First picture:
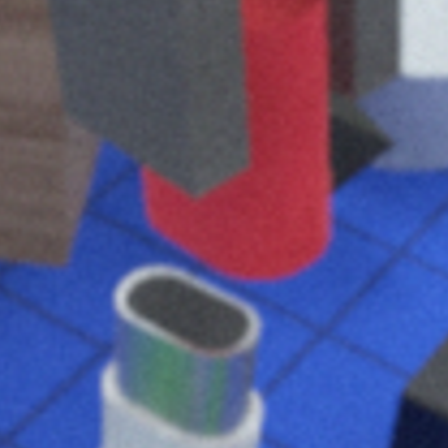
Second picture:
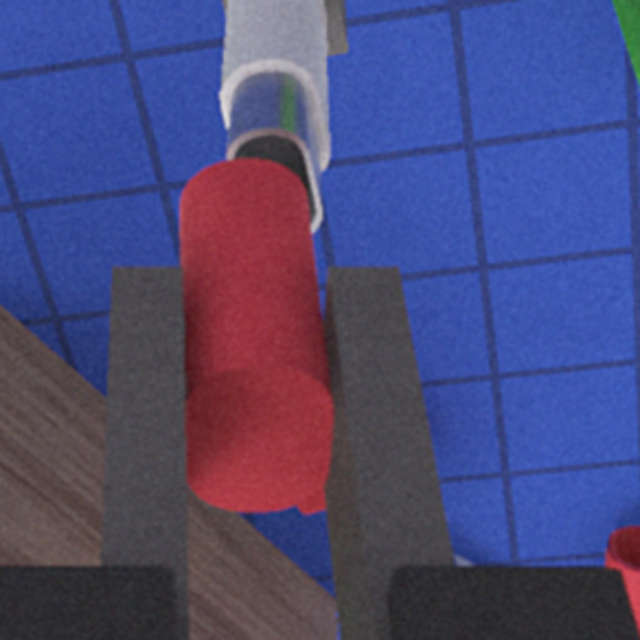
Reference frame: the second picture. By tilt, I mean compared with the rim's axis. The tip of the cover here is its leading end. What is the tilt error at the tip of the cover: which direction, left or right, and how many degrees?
Left, 4°
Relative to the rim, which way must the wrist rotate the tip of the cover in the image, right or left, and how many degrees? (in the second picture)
Right, 4 degrees
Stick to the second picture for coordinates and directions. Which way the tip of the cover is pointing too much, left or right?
It points too much to the left.
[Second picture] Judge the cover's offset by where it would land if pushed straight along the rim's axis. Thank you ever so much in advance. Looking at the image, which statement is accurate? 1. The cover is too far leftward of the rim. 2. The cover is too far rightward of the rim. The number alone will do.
1
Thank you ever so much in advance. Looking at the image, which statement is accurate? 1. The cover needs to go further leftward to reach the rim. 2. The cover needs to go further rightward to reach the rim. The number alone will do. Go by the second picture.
2
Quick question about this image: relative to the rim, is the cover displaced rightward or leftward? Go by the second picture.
It's displaced leftward.
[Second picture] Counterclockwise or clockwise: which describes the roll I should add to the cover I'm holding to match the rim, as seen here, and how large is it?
Counterclockwise, 13°.
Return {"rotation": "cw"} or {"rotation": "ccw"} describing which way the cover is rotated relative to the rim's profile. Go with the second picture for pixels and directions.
{"rotation": "cw"}
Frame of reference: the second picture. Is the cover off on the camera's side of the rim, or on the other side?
the camera's side
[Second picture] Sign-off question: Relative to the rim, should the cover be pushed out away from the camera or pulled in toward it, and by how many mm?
Out away from the camera, 3.1 mm
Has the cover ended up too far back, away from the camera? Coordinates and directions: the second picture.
No
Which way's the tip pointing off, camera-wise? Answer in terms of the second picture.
Toward the camera.
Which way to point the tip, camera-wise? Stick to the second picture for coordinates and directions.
Away from the camera.
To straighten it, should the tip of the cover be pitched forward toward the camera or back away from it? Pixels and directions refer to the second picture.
The tip should be pitched back away from the camera.
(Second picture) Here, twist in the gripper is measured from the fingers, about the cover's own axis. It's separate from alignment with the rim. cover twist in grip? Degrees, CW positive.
-2°
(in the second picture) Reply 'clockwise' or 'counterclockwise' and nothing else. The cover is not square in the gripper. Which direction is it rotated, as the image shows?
counterclockwise
